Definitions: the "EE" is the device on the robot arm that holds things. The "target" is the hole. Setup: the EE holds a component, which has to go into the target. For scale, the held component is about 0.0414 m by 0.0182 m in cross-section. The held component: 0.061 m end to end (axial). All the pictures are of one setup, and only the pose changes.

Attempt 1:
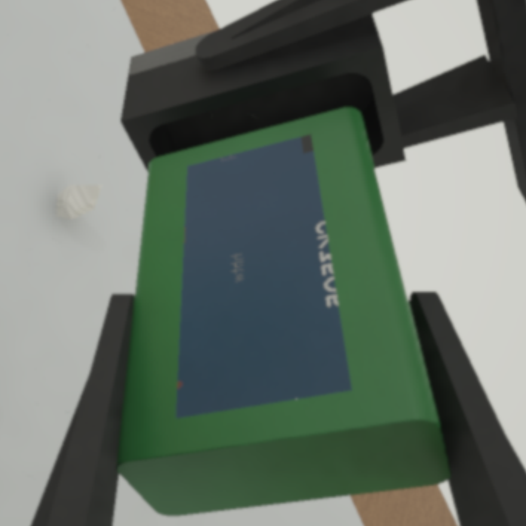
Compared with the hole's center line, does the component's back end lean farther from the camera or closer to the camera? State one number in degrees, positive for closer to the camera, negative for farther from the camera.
-0.1
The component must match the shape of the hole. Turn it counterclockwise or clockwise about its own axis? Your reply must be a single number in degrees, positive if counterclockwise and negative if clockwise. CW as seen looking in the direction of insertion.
0.0
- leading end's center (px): [260, 168]
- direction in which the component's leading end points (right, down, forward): [0.03, -0.69, 0.72]

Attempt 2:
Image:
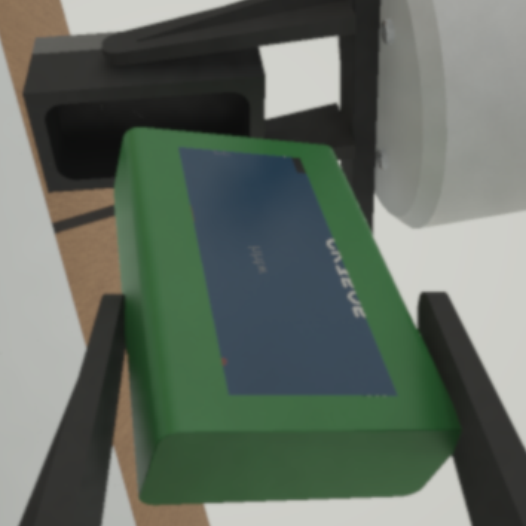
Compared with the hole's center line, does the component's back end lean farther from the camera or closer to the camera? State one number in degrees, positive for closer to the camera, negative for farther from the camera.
0.4
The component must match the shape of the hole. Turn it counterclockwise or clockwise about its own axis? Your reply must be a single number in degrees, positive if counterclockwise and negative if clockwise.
15.5
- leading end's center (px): [223, 173]
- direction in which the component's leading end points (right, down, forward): [-0.13, -0.66, 0.74]

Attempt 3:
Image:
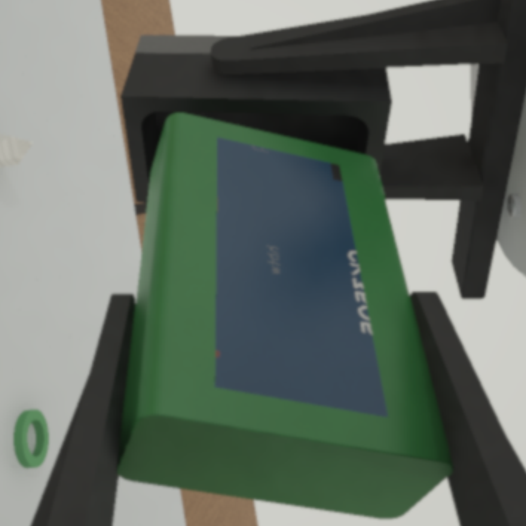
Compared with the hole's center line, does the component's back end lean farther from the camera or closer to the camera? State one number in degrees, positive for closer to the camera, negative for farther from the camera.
0.2
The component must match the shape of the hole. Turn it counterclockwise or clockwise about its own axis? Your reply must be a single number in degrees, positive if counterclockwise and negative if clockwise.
17.7
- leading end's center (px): [261, 170]
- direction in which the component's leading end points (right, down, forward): [0.04, -0.68, 0.73]

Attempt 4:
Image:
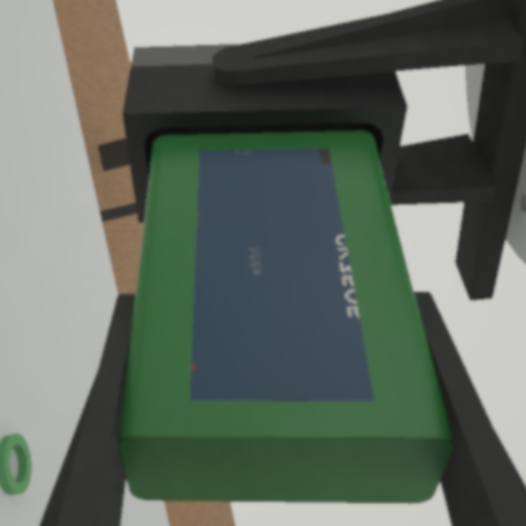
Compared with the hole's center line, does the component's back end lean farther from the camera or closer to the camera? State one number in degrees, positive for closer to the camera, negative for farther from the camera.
0.0
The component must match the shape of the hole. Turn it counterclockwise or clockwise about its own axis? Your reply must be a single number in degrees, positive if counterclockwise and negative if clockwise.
0.0
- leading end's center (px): [261, 170]
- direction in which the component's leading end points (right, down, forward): [0.04, -0.68, 0.73]

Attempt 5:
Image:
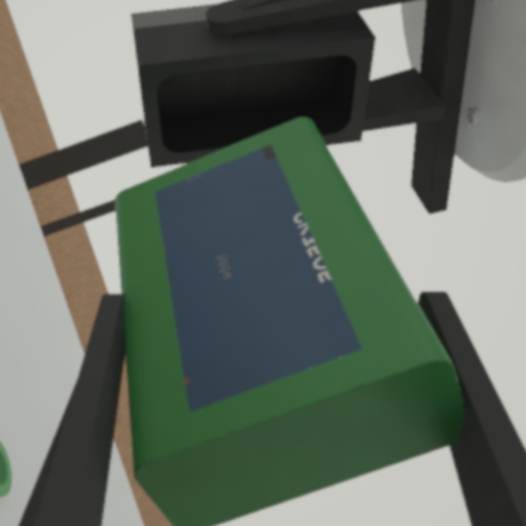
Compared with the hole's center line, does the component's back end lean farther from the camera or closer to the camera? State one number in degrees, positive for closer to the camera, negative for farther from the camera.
7.0
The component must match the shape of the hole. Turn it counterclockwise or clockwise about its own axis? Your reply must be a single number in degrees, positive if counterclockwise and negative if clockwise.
-17.6
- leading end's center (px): [224, 189]
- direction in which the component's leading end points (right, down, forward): [-0.12, -0.56, 0.82]

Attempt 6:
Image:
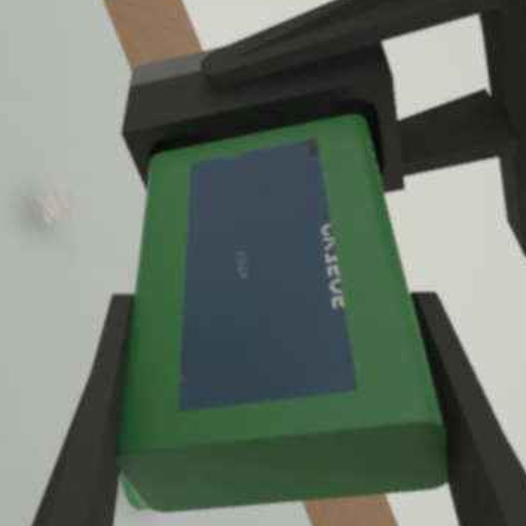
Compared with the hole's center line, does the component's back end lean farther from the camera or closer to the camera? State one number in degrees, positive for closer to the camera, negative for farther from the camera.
-0.1
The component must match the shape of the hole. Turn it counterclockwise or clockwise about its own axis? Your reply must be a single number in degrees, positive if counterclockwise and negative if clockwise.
0.0
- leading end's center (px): [261, 170]
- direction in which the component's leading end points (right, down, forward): [0.04, -0.68, 0.73]

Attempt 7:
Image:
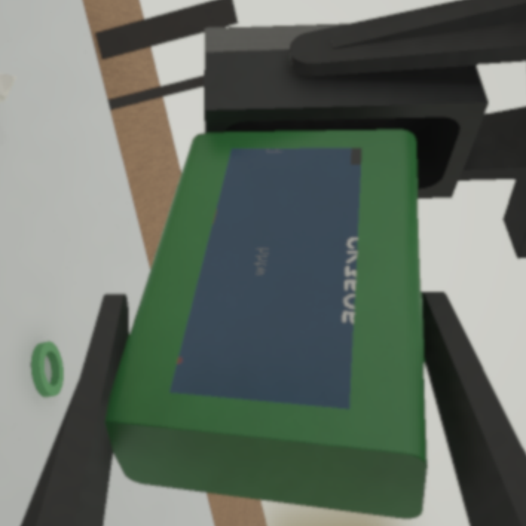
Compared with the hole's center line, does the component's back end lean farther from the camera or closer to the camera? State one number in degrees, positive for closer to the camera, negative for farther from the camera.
9.8
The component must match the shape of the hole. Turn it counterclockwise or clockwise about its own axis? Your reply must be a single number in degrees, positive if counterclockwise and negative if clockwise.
-7.9
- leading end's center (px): [301, 168]
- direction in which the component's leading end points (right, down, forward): [0.21, -0.69, 0.70]

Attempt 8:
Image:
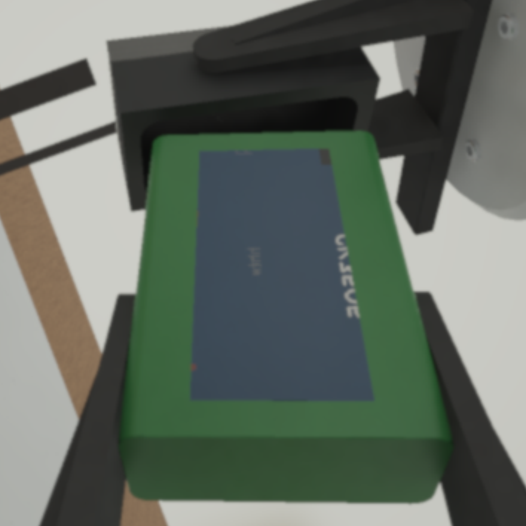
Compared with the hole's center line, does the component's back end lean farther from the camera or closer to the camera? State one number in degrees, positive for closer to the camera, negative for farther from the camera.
8.8
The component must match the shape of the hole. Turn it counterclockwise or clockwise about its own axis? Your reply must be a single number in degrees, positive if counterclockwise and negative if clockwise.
-2.3
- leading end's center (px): [261, 170]
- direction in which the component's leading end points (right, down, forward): [0.04, -0.68, 0.73]
